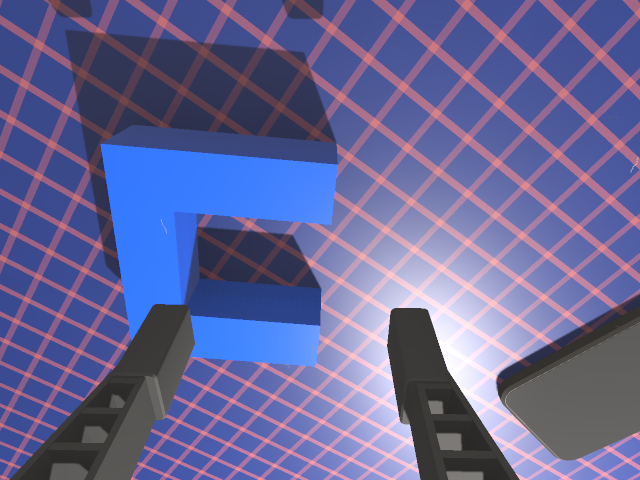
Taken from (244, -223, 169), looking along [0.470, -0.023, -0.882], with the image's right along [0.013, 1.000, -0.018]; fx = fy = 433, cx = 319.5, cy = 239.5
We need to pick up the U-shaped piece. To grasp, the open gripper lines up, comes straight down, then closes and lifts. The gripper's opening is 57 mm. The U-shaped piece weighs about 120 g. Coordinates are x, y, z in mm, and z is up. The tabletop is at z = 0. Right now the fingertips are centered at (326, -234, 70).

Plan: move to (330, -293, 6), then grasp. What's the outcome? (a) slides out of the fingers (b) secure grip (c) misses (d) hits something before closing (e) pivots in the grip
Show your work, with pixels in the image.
Open fingertips: (99, 237) and (232, 239)
Their height above the table: 6 mm
Way in: clear.
The fingers overlap it by 21 mm from their tips.
Width at the pads: 23 mm
Once gripped, the pads press on it head-on.
Weight: about 120 g
Center of mass: (214, 251), 23 mm horizontally from the middle of where it's gripped
The pads can hold that.
Answer: b

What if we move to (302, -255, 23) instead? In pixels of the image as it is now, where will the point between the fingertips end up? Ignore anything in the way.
(241, 191)

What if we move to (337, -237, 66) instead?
(284, 346)

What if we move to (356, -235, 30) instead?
(301, 321)

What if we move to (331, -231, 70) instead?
(303, 341)

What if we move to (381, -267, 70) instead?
(205, 450)

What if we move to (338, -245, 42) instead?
(269, 303)

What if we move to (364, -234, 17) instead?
(303, 318)

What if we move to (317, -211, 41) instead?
(363, 253)
